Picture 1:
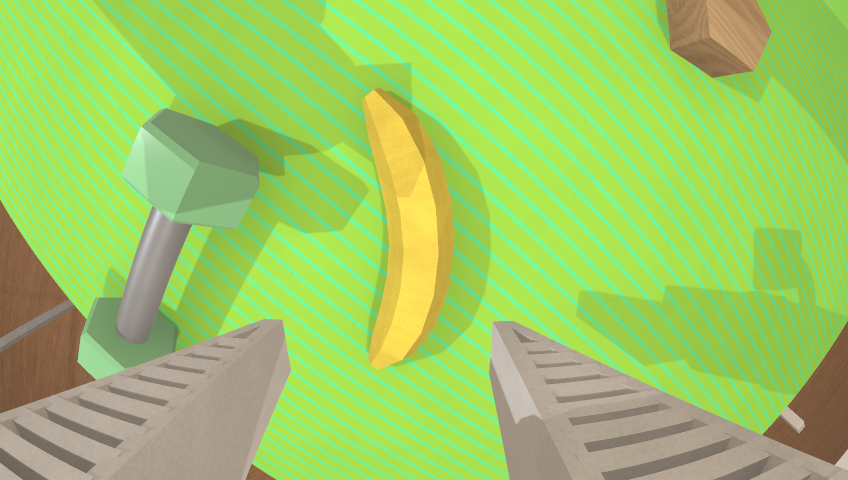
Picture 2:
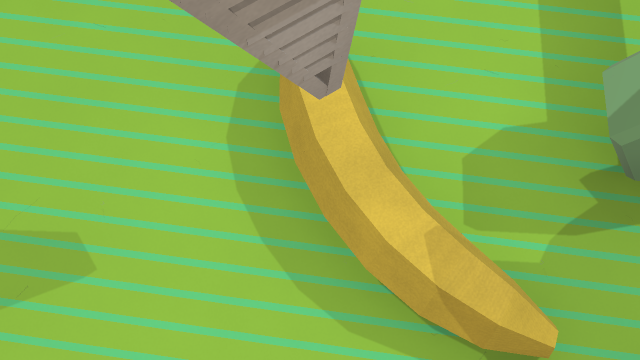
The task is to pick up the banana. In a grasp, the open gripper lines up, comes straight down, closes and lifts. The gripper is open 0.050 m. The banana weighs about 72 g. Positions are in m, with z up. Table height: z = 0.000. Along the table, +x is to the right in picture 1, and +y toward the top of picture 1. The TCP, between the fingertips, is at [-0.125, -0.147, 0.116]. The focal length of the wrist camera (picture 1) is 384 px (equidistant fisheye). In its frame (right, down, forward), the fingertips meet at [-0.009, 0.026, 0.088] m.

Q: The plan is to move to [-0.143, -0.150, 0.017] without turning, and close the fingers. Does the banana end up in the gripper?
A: No.
